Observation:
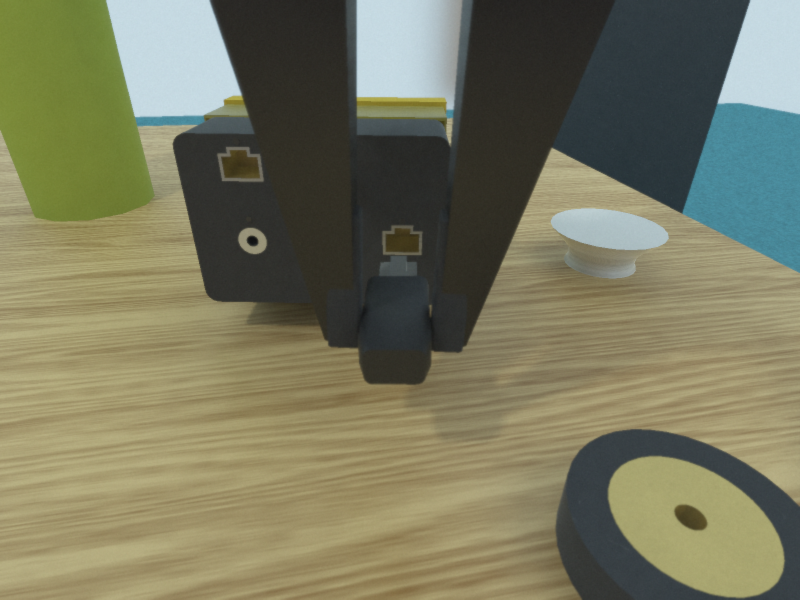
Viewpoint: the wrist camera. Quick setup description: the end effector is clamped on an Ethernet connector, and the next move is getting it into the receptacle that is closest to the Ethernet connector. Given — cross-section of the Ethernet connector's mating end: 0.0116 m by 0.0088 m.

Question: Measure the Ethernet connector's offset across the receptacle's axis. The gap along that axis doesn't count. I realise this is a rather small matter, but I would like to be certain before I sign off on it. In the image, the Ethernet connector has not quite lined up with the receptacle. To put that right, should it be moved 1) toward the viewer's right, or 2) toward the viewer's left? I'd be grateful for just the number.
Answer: 1
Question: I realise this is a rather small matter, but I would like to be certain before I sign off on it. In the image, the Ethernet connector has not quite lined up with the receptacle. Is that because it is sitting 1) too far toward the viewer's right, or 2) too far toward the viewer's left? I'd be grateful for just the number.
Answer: 2
